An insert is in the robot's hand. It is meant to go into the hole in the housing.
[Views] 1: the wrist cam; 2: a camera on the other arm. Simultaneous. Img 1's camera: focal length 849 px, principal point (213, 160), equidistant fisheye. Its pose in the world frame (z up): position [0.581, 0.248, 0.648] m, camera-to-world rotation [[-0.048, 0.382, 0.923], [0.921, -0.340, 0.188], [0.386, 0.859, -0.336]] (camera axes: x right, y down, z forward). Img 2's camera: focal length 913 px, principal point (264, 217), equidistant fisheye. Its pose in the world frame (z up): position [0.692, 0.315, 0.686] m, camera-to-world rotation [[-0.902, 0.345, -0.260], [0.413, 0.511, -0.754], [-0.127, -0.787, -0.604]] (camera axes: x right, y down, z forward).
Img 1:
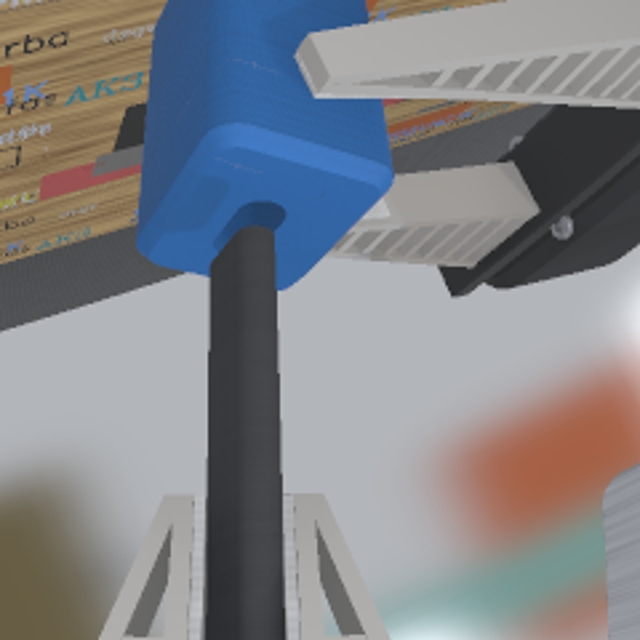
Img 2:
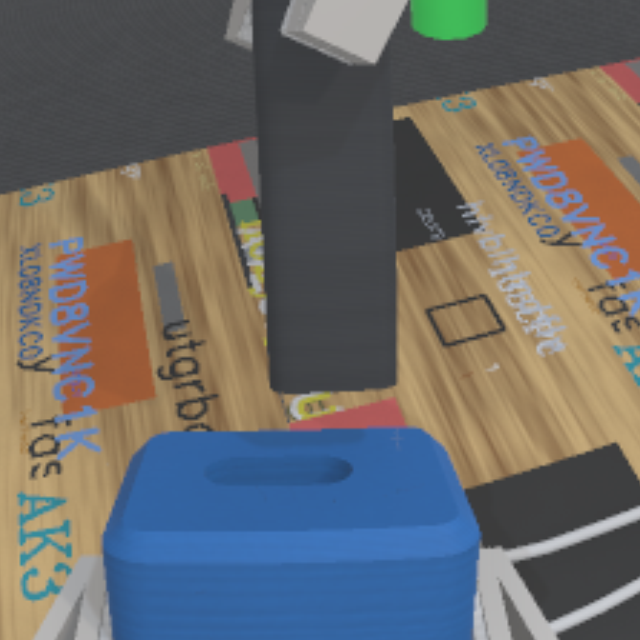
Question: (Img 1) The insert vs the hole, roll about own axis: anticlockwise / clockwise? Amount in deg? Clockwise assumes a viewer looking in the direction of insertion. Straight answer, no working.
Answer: anticlockwise, 1°
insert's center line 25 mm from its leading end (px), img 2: (324, 96)
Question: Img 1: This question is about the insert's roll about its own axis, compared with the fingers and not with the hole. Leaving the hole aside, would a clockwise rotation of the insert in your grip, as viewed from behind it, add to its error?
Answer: Yes
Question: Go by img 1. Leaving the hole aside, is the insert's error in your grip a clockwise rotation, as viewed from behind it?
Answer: Yes
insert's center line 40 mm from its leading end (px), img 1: (243, 621)
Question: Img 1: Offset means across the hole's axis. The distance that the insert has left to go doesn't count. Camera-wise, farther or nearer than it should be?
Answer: Nearer
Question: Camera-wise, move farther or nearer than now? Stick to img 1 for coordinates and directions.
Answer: Farther
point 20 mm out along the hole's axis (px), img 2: (272, 244)
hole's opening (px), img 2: (278, 470)
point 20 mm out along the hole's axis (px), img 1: (250, 382)
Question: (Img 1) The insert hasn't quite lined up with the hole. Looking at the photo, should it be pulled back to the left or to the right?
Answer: It should be pulled back to the right.
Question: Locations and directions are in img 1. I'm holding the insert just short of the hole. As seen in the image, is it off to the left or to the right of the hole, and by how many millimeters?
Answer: To the left, 0.9 mm
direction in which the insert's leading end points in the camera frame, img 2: [0.05, 0.98, 0.17]
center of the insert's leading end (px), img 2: (333, 383)
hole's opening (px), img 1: (248, 230)
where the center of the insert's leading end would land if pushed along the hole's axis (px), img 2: (334, 453)
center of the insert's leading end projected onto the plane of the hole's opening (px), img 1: (241, 202)
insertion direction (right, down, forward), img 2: [0.03, 0.99, 0.16]
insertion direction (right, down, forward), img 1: [0.01, -0.78, 0.62]
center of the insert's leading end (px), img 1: (241, 251)
